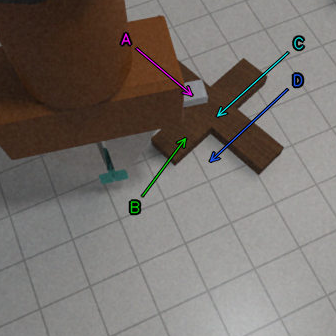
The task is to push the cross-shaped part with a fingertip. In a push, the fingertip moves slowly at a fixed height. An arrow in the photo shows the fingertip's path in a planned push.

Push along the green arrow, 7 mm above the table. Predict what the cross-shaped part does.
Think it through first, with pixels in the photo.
The push goes from [142, 195] to [185, 138].
In the photo, it goes mostly up.
The center of mass is at [210, 110].
The push's line passes through the center of mass.
Pushing up, through the center of mass, slides it with almost no turn.
Answer: It slides along with almost no turn.
